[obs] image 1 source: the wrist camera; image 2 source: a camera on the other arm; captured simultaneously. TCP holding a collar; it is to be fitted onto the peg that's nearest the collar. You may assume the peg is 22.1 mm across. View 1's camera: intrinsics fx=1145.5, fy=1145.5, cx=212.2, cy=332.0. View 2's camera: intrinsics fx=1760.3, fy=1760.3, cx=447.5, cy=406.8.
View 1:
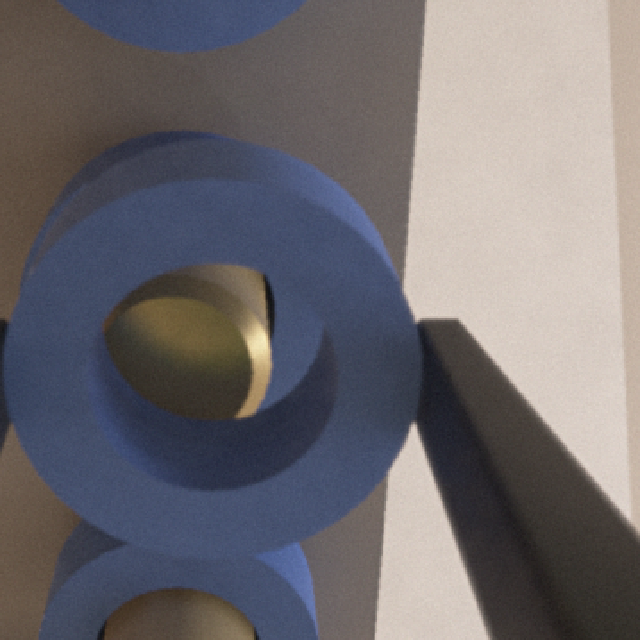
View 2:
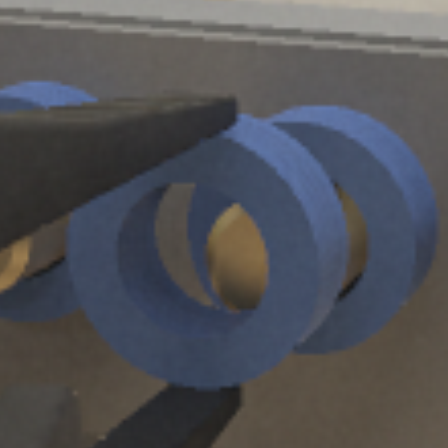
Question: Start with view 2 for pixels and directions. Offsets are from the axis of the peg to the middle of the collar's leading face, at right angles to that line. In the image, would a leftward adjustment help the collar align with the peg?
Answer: No
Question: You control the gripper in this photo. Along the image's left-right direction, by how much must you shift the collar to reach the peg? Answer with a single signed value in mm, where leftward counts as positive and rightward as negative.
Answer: -6.3 mm
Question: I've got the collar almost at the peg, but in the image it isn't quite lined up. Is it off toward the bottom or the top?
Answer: top
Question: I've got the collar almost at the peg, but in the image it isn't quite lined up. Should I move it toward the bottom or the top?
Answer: bottom
